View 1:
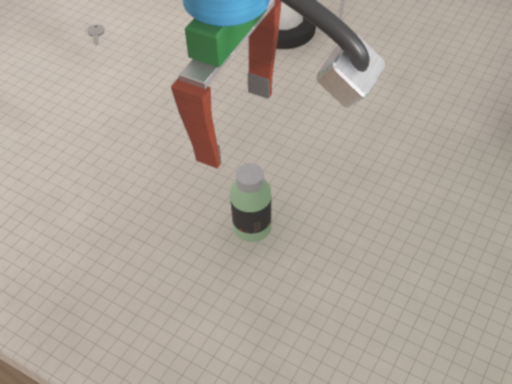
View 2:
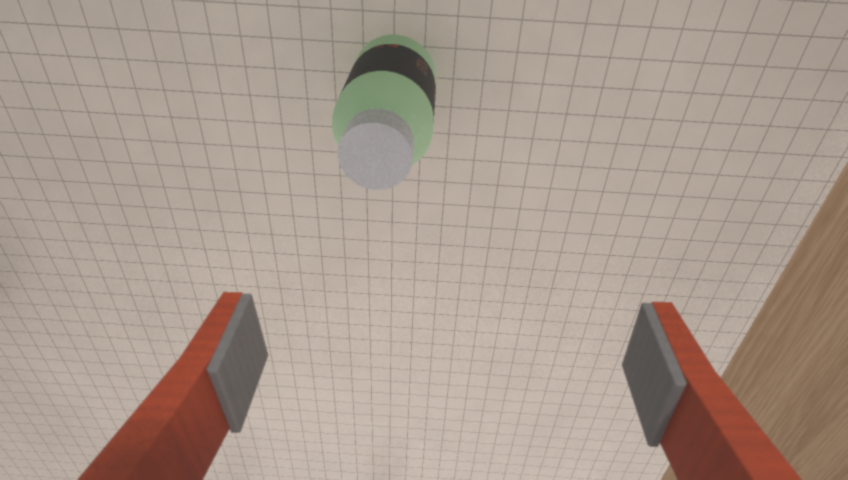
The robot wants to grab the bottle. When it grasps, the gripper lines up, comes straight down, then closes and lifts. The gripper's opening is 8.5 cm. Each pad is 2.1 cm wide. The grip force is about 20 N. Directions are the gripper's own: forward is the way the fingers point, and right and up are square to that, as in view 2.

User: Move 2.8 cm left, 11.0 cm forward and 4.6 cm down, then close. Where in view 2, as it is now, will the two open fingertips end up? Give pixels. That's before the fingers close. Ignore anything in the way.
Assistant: [289, 219] and [477, 222]

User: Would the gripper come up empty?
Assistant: Yes

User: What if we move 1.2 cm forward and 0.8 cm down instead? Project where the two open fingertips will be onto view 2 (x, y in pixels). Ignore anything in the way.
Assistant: [280, 313] and [609, 321]

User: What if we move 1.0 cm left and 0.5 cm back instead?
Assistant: [210, 338] and [589, 348]

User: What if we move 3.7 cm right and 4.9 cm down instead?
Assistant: [421, 449] and [724, 460]
